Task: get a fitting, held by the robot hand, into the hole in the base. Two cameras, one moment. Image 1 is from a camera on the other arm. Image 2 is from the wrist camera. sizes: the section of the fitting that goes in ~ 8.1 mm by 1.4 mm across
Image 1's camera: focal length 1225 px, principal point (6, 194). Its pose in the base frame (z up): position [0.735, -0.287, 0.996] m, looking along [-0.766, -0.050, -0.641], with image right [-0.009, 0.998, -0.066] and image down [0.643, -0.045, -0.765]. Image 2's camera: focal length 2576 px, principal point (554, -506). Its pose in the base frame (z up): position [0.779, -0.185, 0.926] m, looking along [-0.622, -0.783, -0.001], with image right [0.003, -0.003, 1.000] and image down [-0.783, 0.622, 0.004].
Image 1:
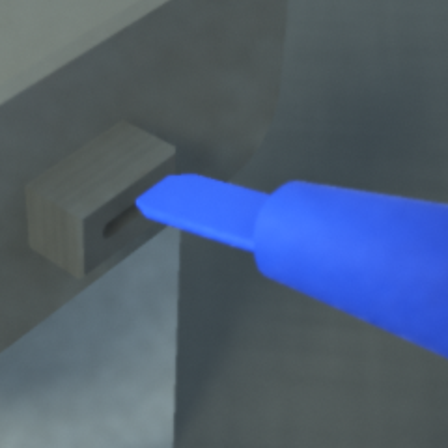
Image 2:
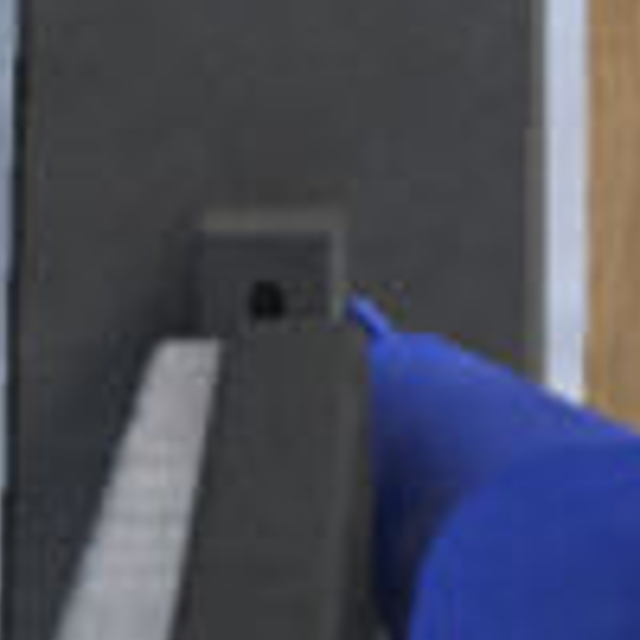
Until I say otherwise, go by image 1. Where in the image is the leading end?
(153, 190)

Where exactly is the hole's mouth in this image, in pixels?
(130, 214)

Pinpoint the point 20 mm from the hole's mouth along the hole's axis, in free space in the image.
(280, 301)

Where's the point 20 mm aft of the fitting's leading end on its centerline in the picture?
(312, 238)

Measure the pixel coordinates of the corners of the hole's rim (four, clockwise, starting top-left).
(102, 226), (157, 186), (157, 202), (103, 242)

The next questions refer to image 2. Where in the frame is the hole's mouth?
(265, 353)

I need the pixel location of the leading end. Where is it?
(348, 358)

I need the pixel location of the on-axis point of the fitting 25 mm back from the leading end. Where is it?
(431, 452)

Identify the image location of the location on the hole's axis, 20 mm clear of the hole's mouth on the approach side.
(225, 426)

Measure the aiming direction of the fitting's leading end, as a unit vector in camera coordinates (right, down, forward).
[-0.25, 0.12, 0.96]

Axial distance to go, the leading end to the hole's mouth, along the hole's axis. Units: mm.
3.6 mm

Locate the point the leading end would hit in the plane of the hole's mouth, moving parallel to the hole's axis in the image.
(353, 346)

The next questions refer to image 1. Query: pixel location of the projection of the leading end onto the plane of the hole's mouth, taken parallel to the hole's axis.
(127, 176)

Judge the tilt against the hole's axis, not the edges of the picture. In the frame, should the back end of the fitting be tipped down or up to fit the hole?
down

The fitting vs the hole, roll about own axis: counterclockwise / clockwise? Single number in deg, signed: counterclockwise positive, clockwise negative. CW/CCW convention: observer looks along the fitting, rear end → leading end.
+0.2

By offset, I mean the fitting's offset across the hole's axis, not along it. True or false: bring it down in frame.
True

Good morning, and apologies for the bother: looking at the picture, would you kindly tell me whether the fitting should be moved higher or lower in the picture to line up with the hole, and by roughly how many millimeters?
Lower, by 3.4 mm

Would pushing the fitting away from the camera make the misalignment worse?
No

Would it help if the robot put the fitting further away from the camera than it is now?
Yes

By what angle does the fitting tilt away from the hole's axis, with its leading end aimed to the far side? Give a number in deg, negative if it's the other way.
+11.2

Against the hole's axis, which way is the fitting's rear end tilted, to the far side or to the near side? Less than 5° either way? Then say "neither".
near side
